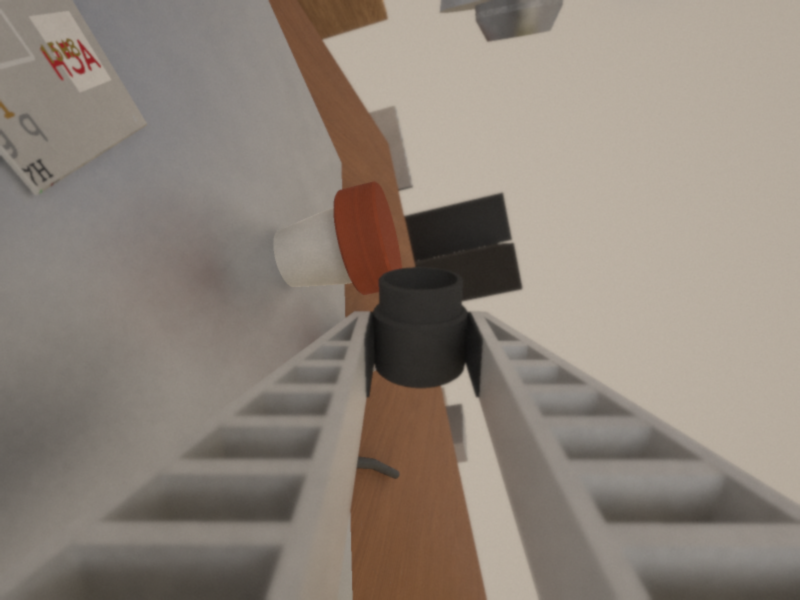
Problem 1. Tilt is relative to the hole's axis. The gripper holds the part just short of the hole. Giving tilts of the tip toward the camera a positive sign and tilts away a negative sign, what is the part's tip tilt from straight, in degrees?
-12°
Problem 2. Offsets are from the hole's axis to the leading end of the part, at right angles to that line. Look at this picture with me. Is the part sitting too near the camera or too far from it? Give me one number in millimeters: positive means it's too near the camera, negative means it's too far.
-6.5 mm
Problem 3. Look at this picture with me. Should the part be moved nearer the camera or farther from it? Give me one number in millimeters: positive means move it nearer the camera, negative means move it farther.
+6.5 mm
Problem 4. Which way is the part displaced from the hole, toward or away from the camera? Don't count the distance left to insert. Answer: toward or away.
away
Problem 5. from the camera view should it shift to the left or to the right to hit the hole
to the left
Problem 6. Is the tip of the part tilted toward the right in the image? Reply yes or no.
yes
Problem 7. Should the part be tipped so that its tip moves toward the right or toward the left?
Its tip should move toward the left.
